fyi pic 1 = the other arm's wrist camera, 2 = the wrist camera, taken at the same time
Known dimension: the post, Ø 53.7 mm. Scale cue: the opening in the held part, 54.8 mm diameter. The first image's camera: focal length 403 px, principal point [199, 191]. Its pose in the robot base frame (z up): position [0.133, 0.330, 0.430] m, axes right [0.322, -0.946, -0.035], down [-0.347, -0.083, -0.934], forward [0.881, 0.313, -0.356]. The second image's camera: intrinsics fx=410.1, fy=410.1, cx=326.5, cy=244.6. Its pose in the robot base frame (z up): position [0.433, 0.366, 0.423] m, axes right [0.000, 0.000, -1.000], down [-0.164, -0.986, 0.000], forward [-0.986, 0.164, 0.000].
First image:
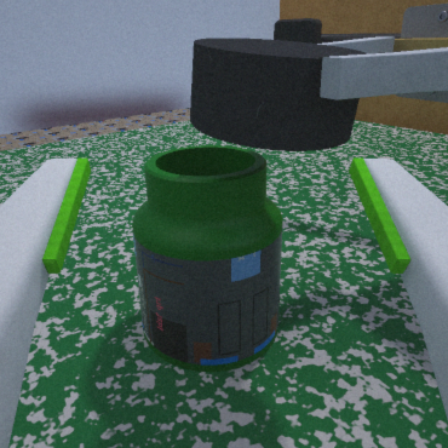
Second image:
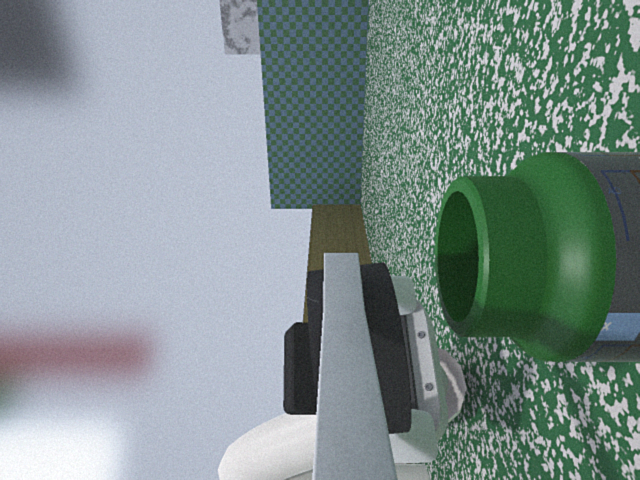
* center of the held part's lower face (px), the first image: [268, 124]
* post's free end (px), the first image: [205, 160]
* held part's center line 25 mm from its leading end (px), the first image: [277, 54]
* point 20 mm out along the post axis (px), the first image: [203, 114]
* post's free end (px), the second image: [454, 256]
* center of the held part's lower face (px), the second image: [394, 343]
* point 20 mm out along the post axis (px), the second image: [395, 256]
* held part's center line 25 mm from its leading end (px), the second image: [325, 350]
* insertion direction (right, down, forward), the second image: [1.00, 0.00, 0.00]
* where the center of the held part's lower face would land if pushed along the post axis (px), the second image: [447, 343]
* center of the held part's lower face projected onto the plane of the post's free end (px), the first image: [267, 173]
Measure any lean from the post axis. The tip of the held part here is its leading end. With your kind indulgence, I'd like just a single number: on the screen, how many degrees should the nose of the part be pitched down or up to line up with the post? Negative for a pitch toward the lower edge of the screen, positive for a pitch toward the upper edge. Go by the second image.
-7°
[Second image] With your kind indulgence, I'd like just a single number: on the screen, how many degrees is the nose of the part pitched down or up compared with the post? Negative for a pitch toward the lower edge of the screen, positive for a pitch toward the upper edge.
+7°
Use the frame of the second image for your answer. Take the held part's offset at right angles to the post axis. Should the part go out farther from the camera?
No
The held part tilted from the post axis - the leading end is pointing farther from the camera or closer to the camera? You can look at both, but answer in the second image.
closer
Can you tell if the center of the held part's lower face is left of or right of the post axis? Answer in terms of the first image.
right
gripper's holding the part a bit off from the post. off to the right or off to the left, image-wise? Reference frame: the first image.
to the right
